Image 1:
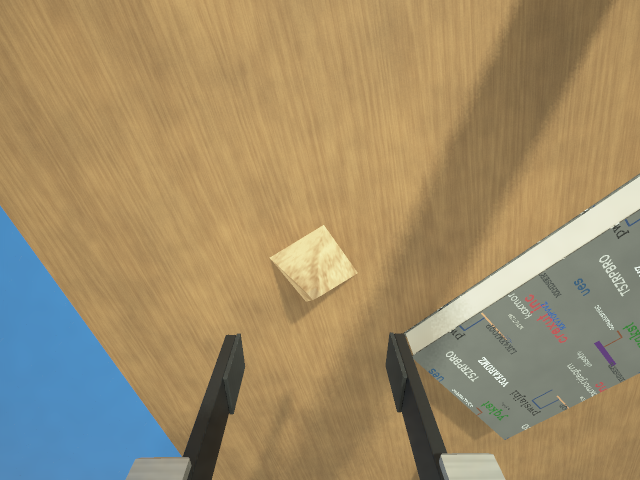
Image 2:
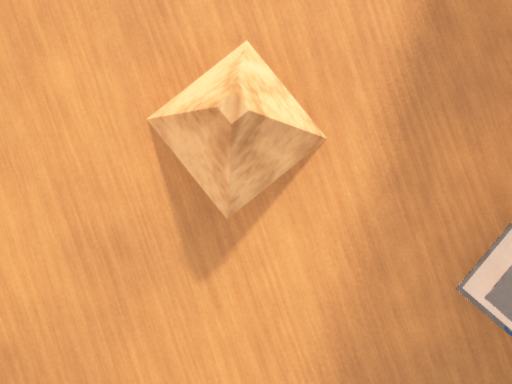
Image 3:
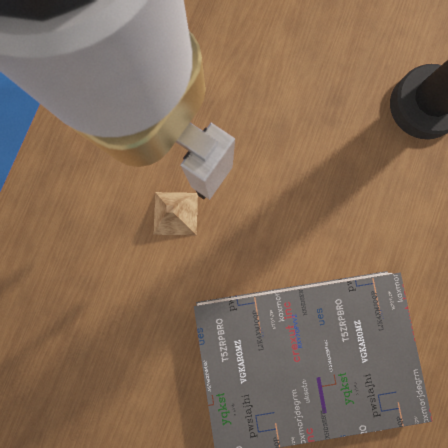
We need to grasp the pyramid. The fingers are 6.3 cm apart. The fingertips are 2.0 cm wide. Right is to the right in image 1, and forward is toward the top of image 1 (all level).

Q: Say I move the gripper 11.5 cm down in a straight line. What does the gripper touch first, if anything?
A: Nothing
